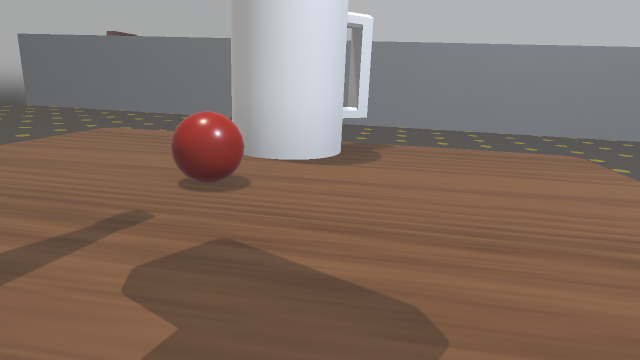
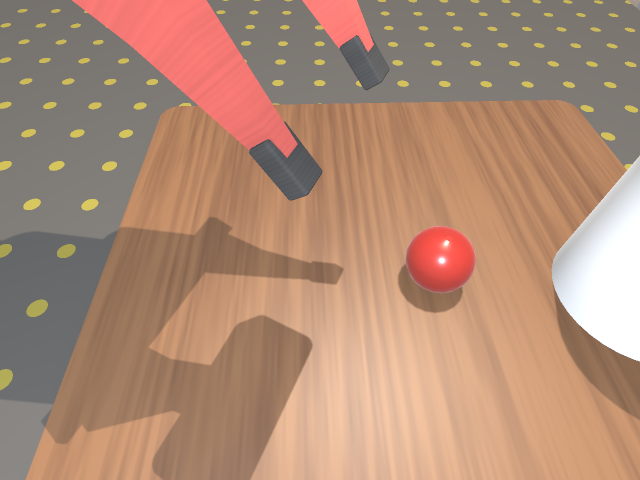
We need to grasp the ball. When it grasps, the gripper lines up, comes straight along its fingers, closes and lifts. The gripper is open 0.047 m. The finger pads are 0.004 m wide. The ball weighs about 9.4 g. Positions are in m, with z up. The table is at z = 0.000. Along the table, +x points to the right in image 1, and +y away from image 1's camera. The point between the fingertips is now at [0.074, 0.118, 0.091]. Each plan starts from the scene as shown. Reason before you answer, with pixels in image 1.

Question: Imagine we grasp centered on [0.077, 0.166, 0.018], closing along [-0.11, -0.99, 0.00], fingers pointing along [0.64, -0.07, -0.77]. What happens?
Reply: Open fingertips: [178, 150] and [221, 134]
Their height above the table: 0.018 m
Way in: clear.
The fingers overlap it by 0.012 m from their tips.
Width at the pads: 0.029 m
Once gripped, the pads press on it about 15° from head-on.
Weight: about 9.4 g
Center of mass: [208, 147]
The pads can hold that.
Answer: It's held firmly, and lifts cleanly.

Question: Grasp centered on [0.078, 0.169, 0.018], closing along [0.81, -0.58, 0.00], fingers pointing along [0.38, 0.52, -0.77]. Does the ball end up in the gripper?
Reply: Open fingertips: [174, 135] and [243, 147]
Their height above the table: 0.018 m
Way in: clear.
The fingers overlap it by 0.015 m from their tips.
Width at the pads: 0.030 m
Once gripped, the pads press on it about 10° from head-on.
Weight: about 9.4 g
Center of mass: [208, 147]
The pads can hold that.
Answer: Yes.

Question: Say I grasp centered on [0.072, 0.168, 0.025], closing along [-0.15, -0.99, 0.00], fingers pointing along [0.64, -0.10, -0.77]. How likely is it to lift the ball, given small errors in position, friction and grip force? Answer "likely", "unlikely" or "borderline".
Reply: Open fingertips: [164, 131] and [213, 119]
Their height above the table: 0.025 m
Way in: clear.
The fingers overlap it by 0.004 m from their tips.
They meet a corner or a slope.
That's too steep for friction to hold.
Answer: unlikely

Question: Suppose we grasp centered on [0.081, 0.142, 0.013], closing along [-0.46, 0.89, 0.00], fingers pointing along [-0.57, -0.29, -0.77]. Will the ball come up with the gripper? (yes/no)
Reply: Open fingertips: [184, 153] and [207, 178]
Their height above the table: 0.013 m
Way in: a finger hits the ball at [221, 116].
Answer: no
